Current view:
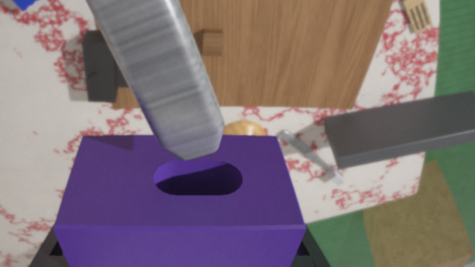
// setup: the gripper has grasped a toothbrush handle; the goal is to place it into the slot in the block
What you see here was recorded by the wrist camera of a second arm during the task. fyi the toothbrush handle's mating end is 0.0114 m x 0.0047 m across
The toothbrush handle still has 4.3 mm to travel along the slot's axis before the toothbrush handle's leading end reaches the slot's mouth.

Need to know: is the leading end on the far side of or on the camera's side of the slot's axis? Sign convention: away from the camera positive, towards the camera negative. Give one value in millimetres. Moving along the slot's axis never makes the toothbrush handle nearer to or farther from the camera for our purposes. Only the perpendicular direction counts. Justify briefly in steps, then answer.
Leading end at (199, 151), slot at (198, 177)
Gap along the axis ≈ 4.3 mm
Pushed straight in, it lands at (198, 170)
Its miss has a component of 6.6 px away from the camera
Scale that way ≈ 3.92 px/mm
Offset = 6.6 / 3.92 = 1.7 mm
Final answer: 1.7
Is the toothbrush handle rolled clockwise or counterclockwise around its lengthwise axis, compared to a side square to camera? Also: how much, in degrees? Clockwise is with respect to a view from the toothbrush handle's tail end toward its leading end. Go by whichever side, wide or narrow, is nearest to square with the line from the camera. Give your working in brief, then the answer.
Across its leading end, its midline runs from (180, 157) to (218, 146)
Square to the camera, that would run from (180, 159) to (217, 143)
So it's rolled about 12° clockwise
Final answer: clockwise, 12 deg
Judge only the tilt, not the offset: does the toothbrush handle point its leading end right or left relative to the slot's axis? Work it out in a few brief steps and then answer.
Leading end at (199, 151)
20 mm back along its center line: (152, 43)
If it were straight, that would be at (203, 37)
The difference has a component of 52.4 px left
At about 7.33 px/mm, that's 52.4 / 7.33 = 7.1 mm
Its tail end leans asin(7.1 / 20) = 21° that way, so its leading end points right
Final answer: right
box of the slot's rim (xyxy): [153, 160, 242, 195]
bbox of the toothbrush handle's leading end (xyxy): [180, 143, 218, 160]
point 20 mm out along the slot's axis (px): (203, 70)
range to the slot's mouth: 6.1 cm
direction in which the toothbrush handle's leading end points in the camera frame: [0.35, 0.71, 0.61]
